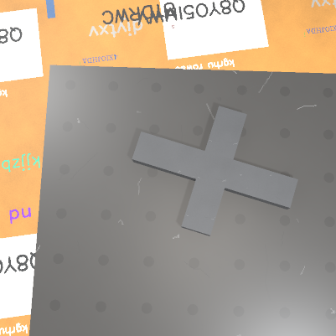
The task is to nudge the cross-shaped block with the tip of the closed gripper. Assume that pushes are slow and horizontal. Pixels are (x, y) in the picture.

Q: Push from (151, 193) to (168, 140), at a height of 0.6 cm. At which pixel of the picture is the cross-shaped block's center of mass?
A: (214, 170)

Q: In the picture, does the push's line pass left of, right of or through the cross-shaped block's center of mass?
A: Left of it

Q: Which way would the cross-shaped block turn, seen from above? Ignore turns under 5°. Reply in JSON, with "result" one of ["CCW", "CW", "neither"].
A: {"result": "CW"}
